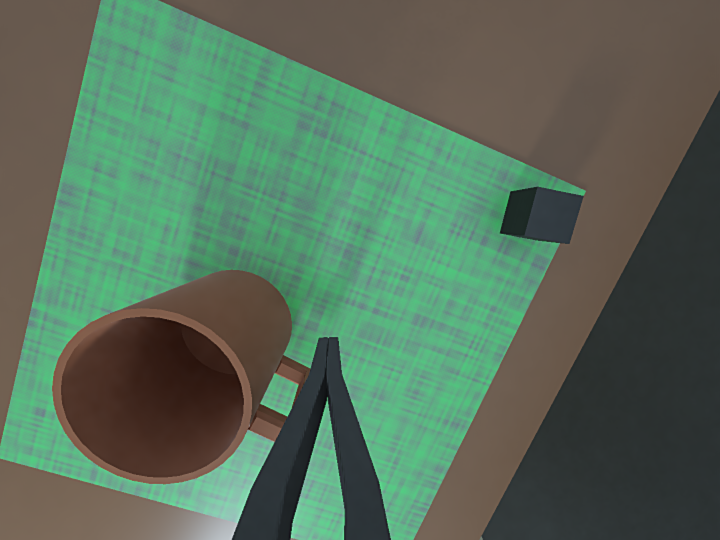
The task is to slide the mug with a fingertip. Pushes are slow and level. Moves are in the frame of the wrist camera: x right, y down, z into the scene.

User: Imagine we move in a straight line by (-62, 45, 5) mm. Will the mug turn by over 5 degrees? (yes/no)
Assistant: yes
